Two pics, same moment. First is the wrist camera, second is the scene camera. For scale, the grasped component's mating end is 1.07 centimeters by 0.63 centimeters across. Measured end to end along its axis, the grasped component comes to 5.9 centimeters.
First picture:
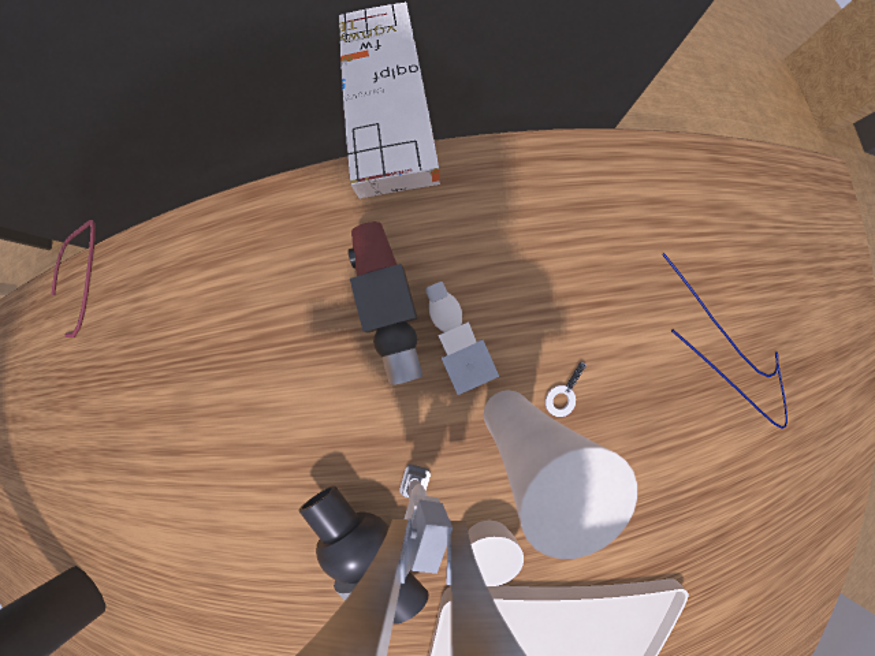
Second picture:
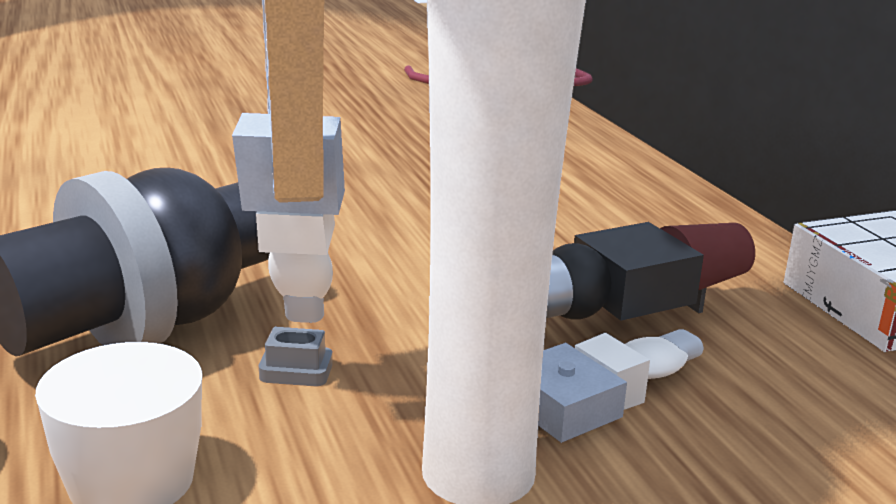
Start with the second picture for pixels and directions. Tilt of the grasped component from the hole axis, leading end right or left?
right
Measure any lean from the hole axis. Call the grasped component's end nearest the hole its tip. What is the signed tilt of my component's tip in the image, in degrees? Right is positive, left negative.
3.1°
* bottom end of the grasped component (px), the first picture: (414, 487)
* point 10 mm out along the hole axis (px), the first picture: (412, 494)
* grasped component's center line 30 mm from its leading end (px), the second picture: (296, 225)
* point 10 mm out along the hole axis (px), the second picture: (294, 304)
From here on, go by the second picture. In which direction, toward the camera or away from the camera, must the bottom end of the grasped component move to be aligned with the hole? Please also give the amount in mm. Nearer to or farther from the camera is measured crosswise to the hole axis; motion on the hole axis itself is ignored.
away, 1 mm
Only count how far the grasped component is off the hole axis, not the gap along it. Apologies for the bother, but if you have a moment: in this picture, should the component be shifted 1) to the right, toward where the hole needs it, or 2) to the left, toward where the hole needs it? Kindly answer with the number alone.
2
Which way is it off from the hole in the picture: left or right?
Right
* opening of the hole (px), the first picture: (413, 487)
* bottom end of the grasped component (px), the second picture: (305, 315)
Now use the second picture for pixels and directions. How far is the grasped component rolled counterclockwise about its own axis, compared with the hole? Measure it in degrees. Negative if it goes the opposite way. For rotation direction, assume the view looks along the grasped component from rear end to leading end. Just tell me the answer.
1.1
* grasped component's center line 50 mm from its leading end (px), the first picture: (428, 538)
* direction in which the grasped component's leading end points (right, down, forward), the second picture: [-0.01, 0.80, 0.60]
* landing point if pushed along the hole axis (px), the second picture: (305, 337)
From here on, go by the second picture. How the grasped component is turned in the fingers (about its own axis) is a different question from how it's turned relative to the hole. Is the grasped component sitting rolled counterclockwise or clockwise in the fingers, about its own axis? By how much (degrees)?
clockwise, 14.8°
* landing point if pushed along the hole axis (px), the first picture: (415, 483)
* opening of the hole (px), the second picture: (295, 336)
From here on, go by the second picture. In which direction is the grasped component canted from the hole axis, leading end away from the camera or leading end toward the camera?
away
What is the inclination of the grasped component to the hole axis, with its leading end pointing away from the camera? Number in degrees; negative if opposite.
11.7
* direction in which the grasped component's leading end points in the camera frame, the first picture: [-0.17, -0.04, 0.98]
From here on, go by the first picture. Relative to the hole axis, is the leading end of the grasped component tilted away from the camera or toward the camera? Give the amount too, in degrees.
toward, 1.2°
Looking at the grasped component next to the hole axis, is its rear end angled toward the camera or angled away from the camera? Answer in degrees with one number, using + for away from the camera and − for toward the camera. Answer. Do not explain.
1.2
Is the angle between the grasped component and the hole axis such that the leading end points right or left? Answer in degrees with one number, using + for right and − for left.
-12.0
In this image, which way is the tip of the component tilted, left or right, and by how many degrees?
Left, 12.0 degrees
